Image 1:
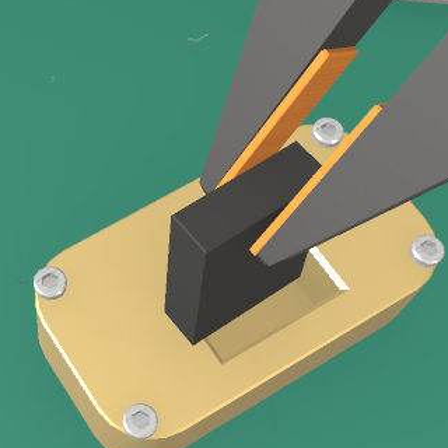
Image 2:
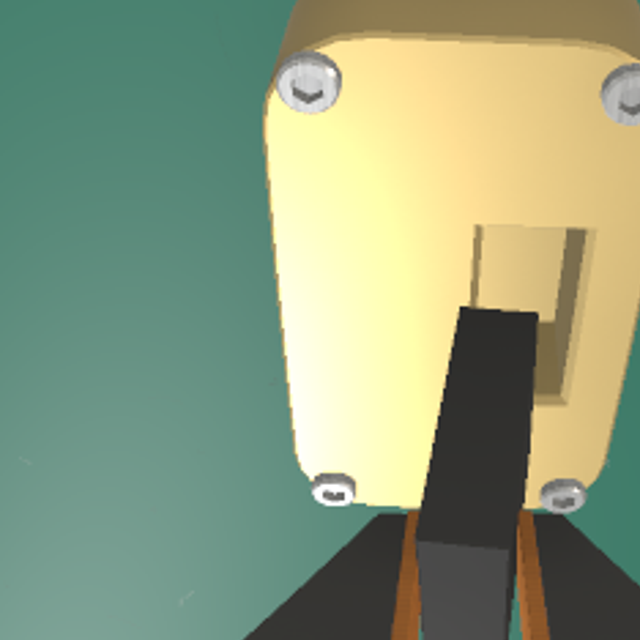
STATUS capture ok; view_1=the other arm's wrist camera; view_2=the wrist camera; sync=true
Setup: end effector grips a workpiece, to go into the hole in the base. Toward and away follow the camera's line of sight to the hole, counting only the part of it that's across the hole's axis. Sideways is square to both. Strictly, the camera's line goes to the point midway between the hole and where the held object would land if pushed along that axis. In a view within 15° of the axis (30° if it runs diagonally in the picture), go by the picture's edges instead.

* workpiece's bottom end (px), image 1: x=232, y=294
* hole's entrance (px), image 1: x=266, y=298
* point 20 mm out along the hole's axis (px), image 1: x=288, y=254
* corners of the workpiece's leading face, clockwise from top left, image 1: x=164, y=312, x=269, y=246, x=299, y=277, x=192, y=346
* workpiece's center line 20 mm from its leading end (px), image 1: x=243, y=238
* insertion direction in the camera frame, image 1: [-0.01, 0.39, 0.92]
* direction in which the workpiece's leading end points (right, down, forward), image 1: [0.05, 0.49, 0.87]
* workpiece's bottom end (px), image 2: x=497, y=383
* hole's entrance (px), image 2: x=525, y=323
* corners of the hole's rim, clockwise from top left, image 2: x=483, y=231, x=587, y=234, x=561, y=400, x=470, y=399
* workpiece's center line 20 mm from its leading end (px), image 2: x=478, y=513
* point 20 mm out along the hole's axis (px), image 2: x=533, y=452
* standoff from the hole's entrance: 4 mm
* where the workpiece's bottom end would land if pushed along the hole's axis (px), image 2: x=496, y=360
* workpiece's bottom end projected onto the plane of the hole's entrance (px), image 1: x=229, y=302
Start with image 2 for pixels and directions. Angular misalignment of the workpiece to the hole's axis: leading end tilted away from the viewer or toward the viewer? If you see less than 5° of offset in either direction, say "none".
none
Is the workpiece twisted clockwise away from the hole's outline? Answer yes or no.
No
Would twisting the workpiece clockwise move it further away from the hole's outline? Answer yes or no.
No
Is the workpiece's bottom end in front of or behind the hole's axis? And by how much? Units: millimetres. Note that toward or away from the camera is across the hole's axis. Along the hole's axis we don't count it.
7 mm behind
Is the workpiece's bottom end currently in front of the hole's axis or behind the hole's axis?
behind
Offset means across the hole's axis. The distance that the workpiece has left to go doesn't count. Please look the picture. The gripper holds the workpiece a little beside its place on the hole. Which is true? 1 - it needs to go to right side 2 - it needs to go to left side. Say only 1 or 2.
1
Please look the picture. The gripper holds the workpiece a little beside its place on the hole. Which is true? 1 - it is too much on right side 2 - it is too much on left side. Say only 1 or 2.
2
